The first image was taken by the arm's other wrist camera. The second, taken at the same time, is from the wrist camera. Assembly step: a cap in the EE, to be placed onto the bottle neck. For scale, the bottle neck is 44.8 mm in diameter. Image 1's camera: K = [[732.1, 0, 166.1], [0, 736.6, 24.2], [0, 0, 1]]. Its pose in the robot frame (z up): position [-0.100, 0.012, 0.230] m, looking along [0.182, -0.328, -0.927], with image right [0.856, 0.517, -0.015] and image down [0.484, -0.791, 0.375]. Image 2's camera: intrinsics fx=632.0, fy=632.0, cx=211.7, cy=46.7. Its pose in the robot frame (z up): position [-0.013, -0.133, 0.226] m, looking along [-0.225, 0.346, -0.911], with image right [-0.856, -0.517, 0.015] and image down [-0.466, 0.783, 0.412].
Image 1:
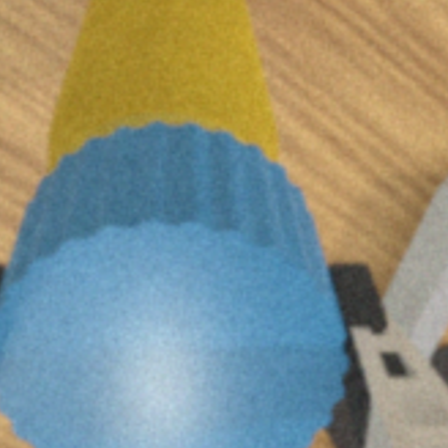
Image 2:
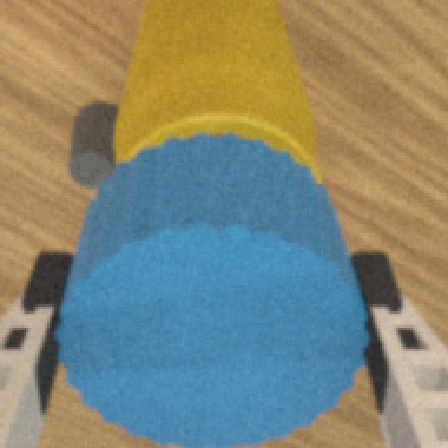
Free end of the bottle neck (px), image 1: (160, 223)
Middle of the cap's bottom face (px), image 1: (168, 251)
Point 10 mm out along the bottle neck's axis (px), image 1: (159, 260)
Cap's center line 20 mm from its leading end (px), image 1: (166, 343)
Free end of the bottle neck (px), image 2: (217, 208)
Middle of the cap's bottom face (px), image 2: (210, 241)
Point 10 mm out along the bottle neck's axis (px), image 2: (218, 241)
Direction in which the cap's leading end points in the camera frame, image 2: [-0.01, -0.41, 0.91]
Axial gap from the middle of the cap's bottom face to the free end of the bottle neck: 9.0 mm
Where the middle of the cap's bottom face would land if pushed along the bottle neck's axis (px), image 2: (210, 212)
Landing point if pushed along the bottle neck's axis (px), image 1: (168, 219)
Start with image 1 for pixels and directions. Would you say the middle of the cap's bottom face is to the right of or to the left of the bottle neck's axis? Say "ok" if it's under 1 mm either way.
Right
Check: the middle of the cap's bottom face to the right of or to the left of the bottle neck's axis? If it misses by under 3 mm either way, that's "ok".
ok
